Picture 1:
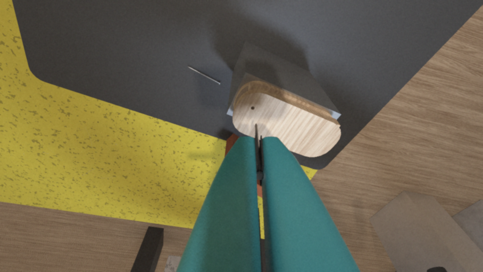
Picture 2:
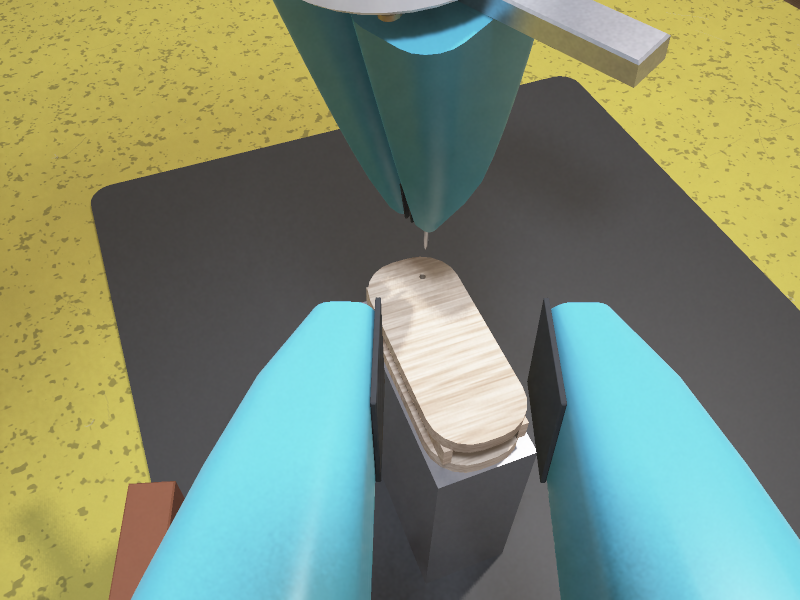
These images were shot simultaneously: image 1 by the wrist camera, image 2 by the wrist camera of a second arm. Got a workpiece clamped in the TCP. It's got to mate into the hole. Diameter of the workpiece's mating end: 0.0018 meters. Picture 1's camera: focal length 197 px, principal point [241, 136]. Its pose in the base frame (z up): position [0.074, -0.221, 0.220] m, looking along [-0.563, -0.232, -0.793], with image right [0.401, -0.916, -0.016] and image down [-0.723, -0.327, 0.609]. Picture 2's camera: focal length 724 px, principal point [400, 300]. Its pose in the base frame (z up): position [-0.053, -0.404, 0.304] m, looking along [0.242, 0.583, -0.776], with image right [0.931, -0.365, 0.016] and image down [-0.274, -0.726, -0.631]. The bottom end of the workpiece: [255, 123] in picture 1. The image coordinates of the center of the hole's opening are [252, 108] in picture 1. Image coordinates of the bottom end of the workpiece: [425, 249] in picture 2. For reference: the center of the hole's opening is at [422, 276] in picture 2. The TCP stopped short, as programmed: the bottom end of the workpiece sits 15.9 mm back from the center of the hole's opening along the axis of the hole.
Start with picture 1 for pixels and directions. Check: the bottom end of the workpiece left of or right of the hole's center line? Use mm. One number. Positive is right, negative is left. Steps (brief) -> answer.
Tip at [255, 123], hole at [252, 108]
Gap along the axis ≈ 15.9 mm
Pushed straight in, it lands at [254, 109]
Its miss has a component of 2.1 px right
Scale that way ≈ 1.58 px/mm
Offset = 2.1 / 1.58 = 1.3 mm
So: 1.3
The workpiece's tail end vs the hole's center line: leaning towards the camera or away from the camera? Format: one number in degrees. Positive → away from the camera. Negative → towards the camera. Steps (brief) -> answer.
If it were straight, the workpiece would be seen about 34° from end-on
It's seen about 34° from end-on
Its tail end leans 34 - 34 = 0°
So: 0
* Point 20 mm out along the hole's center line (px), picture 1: [253, 126]
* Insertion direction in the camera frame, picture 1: [0.02, -0.61, 0.79]
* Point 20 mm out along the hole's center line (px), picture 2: [424, 237]
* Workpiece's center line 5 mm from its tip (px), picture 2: [426, 238]
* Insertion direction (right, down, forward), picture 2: [-0.02, 0.63, 0.78]
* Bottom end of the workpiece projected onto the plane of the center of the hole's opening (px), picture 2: [423, 280]
